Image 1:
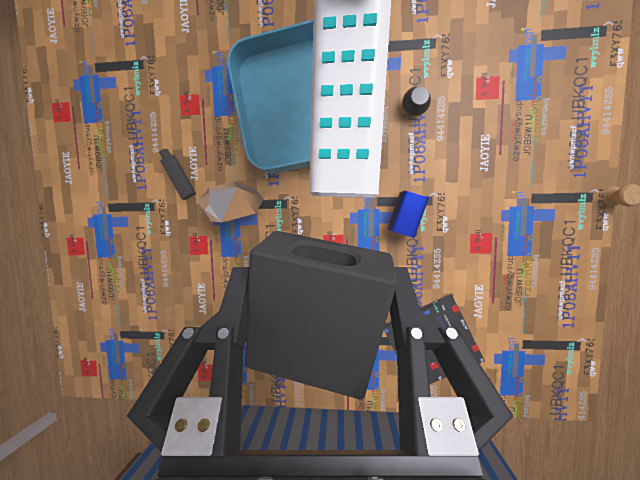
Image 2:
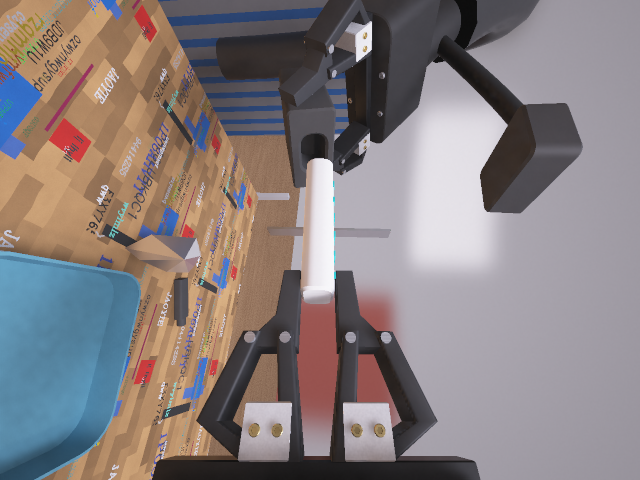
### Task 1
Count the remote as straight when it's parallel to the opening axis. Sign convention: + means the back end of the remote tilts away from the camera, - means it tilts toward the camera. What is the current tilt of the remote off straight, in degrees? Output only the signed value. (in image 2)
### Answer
+6

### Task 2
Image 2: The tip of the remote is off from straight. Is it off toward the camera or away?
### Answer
toward

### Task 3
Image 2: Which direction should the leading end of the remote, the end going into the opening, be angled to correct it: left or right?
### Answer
left

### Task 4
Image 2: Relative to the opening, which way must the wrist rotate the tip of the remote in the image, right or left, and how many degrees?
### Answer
Left, 12 degrees

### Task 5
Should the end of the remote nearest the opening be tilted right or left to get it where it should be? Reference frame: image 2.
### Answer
left

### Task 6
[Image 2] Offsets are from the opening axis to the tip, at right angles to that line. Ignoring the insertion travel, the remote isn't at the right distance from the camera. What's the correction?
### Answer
Move it farther from the camera.

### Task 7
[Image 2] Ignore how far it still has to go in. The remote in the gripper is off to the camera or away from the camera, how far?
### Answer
To the camera, 4 mm.

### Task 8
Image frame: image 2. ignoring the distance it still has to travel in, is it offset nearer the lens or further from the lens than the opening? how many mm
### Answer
nearer the lens, 4 mm
